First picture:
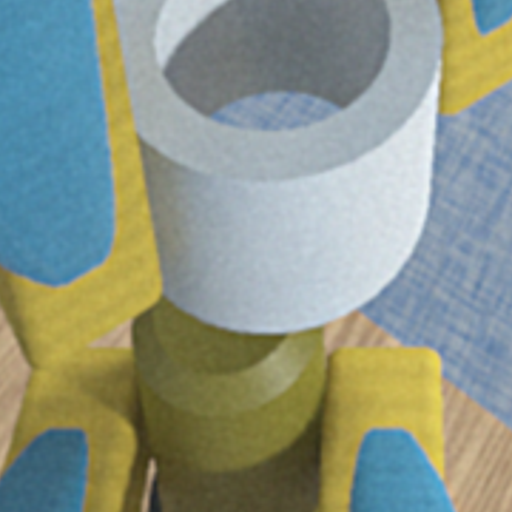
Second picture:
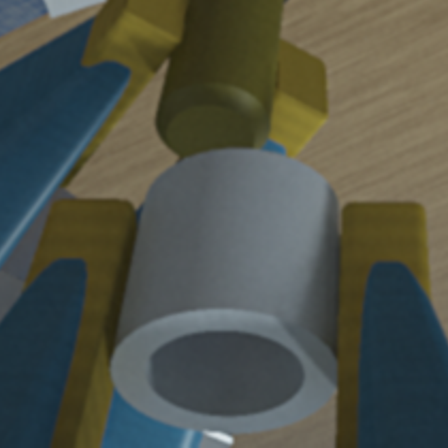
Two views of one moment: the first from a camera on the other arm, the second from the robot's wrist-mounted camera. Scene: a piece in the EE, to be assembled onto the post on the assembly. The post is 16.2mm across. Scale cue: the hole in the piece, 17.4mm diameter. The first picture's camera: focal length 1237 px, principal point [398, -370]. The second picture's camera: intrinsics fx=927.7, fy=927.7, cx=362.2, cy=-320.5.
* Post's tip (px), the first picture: [226, 301]
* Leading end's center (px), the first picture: [277, 181]
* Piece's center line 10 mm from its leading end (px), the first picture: [275, 103]
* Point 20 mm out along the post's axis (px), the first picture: [207, 145]
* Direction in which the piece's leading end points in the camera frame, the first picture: [-0.04, 0.85, 0.53]
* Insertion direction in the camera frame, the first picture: [0.00, 0.87, 0.50]
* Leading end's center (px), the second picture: [242, 210]
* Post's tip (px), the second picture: [210, 137]
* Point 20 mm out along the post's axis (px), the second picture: [185, 283]
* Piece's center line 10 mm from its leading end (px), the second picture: [234, 293]
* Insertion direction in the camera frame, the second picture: [0.00, -0.41, 0.91]
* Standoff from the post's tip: 10.9 mm
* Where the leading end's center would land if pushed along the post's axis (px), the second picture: [252, 136]
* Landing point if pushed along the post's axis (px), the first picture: [283, 262]

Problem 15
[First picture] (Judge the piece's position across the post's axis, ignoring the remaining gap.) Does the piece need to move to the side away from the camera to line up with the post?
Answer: No

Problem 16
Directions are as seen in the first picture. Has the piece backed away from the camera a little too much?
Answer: Yes

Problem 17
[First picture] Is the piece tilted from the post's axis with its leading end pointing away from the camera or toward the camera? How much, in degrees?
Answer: 2° away

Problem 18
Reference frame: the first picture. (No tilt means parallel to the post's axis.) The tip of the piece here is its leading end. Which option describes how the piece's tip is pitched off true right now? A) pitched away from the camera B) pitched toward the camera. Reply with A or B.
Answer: A

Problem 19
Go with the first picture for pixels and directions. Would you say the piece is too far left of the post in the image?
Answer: No

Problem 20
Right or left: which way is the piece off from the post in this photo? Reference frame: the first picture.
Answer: It's off to the right.

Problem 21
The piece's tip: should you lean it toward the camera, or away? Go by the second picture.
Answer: away

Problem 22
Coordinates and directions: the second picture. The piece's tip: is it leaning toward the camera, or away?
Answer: toward
